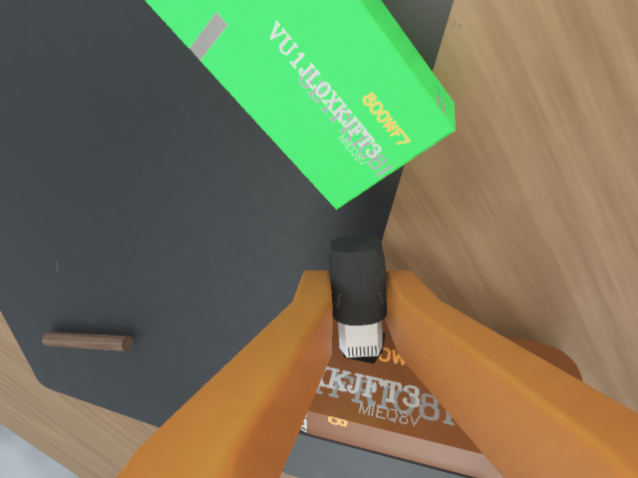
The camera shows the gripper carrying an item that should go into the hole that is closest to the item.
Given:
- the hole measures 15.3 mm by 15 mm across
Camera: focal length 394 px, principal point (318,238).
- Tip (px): (360,345)
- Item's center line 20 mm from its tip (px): (358,292)
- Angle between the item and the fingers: 86.0°
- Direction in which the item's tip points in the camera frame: [0.07, 0.96, 0.28]
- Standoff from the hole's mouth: 5.2 mm
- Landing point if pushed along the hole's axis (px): (359,354)
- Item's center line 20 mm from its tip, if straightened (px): (364,304)
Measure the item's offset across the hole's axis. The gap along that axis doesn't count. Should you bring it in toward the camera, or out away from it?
Out away from it
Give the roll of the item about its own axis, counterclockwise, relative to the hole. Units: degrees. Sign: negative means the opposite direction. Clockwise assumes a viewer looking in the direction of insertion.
+14.7
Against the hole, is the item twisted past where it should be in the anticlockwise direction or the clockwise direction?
anticlockwise
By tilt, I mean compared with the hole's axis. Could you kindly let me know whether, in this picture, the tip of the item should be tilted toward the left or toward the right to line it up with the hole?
The tip should be tilted toward the left.
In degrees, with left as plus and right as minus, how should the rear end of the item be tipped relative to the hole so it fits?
-7.3°
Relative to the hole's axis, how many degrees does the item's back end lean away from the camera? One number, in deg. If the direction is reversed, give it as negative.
+18.5
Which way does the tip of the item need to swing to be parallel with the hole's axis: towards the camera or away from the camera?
Away
